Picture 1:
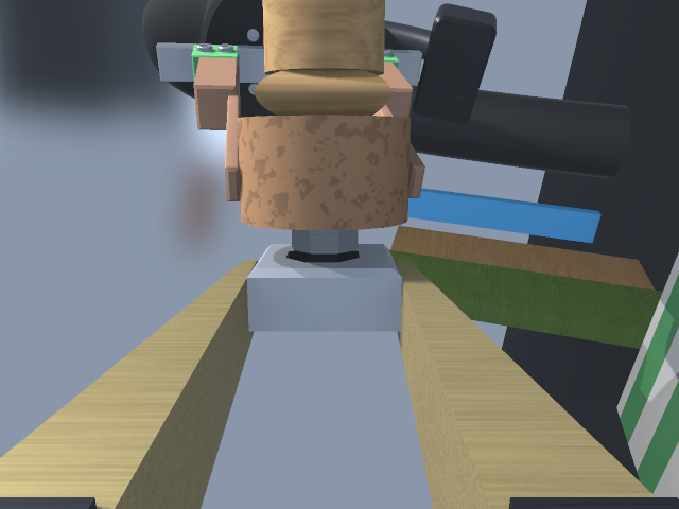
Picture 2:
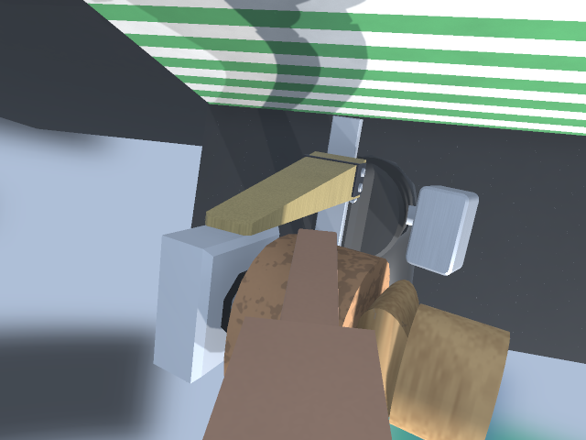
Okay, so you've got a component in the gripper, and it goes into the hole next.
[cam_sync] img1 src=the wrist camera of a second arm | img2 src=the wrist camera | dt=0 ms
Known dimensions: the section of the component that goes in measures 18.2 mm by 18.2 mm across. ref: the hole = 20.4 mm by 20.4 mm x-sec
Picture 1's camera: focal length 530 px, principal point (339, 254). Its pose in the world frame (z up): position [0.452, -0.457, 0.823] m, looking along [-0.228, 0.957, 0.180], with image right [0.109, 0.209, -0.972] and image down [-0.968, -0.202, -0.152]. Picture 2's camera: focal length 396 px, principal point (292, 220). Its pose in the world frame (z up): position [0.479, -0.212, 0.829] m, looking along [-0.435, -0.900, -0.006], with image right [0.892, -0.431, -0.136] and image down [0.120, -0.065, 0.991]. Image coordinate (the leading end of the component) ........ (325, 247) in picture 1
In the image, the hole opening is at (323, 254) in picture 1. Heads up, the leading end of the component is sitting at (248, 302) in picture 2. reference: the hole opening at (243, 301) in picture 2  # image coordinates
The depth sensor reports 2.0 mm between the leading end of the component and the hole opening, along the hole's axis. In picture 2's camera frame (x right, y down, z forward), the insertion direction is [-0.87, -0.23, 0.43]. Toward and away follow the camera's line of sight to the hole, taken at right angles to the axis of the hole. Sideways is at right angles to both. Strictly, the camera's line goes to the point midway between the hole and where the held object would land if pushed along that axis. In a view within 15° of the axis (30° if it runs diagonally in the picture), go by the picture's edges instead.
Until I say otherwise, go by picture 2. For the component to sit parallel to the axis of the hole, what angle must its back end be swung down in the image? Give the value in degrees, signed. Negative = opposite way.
0
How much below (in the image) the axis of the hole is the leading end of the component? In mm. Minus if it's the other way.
-0.4
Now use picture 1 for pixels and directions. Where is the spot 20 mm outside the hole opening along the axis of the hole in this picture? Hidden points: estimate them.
(322, 183)
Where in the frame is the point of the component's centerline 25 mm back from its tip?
(324, 157)
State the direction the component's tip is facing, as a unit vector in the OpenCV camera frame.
[0.00, 0.98, 0.20]
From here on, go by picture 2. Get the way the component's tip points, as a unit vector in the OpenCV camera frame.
[-0.87, -0.23, 0.44]
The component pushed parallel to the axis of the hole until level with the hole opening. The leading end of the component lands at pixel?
(242, 300)
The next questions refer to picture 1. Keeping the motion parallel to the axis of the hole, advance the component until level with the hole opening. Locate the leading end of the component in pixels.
(325, 254)
